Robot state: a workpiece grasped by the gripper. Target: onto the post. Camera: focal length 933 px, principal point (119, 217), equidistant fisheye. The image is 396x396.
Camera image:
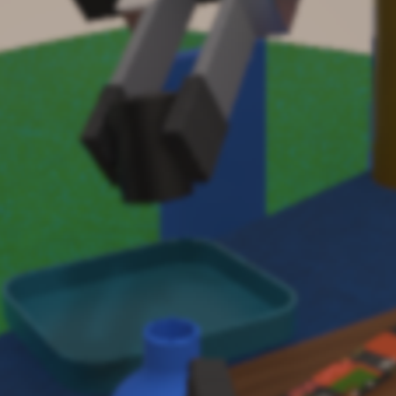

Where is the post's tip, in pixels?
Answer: (171, 329)
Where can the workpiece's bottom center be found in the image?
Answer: (158, 196)
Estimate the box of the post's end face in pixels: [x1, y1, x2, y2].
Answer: [143, 317, 199, 343]
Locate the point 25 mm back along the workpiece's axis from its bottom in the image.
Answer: (145, 112)
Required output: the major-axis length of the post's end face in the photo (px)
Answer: 56 px
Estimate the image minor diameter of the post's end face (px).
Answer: 26 px
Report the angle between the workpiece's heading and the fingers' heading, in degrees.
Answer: 53 deg
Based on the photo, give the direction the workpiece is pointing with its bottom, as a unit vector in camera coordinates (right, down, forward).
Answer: [0.15, 0.97, 0.20]
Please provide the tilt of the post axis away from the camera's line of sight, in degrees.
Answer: 62 deg
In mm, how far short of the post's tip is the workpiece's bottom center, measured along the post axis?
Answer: 42.4 mm
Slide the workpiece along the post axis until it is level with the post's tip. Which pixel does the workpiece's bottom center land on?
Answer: (161, 326)
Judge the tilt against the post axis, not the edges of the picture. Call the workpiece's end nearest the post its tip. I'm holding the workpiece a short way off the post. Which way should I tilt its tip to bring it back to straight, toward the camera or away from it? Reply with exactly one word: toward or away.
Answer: away
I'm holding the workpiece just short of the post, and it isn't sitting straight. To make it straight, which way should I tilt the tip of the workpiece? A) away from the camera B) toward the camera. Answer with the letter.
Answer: A
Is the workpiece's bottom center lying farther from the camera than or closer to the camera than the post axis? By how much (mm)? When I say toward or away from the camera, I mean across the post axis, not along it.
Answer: Can't tell exactly from this view: somewhere between 1.0 mm farther and 11.0 mm farther. A closer look or another angle would help.
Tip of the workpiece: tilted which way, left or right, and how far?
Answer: 7° to the right
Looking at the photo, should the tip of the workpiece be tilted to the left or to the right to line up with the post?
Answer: To the left.
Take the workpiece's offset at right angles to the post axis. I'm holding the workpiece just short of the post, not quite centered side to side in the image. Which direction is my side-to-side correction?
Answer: Rightward.
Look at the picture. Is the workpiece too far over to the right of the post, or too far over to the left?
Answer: left
